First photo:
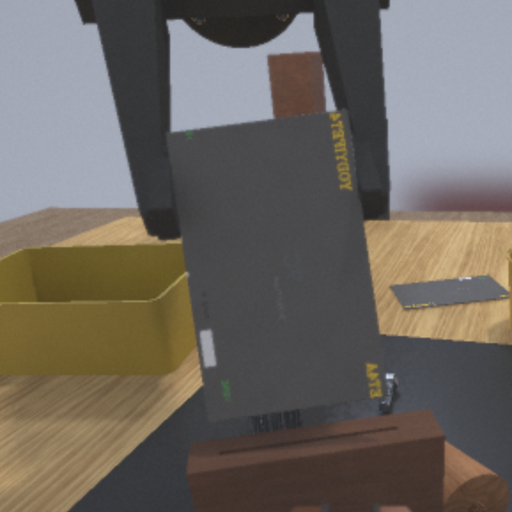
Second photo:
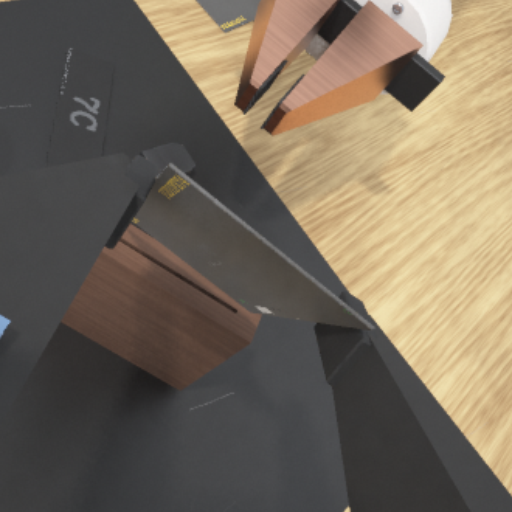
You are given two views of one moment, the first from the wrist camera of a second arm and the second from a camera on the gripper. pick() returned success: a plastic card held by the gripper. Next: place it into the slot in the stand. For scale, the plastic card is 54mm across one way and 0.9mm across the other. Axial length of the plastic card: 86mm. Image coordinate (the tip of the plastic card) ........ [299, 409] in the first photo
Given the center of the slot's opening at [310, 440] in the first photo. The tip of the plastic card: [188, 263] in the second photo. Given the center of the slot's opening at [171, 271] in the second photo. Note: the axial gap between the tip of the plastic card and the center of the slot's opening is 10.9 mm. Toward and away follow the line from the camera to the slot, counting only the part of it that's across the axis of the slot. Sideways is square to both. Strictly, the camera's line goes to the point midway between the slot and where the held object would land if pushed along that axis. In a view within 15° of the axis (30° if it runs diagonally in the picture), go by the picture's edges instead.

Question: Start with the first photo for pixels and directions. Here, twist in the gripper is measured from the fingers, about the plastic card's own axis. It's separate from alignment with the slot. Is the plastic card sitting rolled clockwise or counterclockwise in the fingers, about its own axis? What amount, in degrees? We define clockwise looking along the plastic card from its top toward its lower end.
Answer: clockwise, 5 degrees

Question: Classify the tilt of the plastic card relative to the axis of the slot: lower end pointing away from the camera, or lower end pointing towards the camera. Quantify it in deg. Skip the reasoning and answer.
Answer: towards, 27 degrees

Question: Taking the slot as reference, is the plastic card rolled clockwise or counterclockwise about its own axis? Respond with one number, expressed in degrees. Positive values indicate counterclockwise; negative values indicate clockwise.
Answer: -5

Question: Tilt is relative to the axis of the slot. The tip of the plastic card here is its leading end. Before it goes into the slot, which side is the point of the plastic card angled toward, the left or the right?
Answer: It's angled toward the right.

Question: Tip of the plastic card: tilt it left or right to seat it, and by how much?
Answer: Left by 2°
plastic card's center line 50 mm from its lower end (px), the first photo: [274, 242]
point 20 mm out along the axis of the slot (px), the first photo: [304, 382]
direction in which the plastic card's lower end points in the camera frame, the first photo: [0.14, 0.99, 0.01]
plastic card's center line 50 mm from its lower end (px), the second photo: [228, 257]
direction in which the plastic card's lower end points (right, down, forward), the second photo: [-0.28, 0.04, 0.96]
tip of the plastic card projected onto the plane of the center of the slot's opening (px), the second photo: [176, 276]
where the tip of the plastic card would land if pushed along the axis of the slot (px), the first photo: [302, 439]
